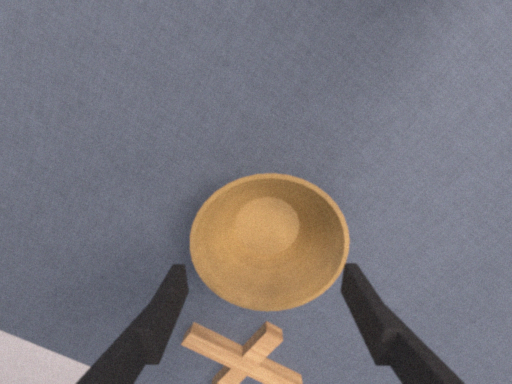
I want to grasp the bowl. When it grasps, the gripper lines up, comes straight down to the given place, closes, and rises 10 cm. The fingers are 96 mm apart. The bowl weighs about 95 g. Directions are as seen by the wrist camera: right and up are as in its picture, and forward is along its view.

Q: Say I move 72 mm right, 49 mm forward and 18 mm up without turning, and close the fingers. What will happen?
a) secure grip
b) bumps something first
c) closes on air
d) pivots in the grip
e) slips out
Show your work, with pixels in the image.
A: Open fingertips: (289, 233) and (402, 233)
Their height above the table: 24 mm
Way in: clear.
The fingers overlap it by 18 mm from their tips.
Width at the pads: 17 mm
Once gripped, the pads press on it about 20° from head-on.
Weight: about 95 g
Center of mass: (267, 234), 54 mm horizontally from the middle of where it's gripped
That's more twist than the pads can resist.
Answer: d

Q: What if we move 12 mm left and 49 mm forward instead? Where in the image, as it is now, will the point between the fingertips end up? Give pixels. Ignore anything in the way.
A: (248, 254)

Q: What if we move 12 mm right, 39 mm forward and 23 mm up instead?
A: (277, 230)
